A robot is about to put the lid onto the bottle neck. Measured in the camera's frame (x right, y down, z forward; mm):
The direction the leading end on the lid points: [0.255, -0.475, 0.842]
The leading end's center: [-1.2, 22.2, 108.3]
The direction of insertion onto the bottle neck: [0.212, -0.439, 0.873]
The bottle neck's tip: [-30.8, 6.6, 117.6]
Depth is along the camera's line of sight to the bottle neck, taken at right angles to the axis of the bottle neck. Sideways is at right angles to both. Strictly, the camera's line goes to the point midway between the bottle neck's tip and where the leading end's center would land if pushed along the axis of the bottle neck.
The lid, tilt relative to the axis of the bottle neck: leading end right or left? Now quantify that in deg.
1° right
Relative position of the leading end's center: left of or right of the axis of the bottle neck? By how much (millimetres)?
32.8 mm right
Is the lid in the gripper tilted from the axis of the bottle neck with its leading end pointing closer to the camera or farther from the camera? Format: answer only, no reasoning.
Closer
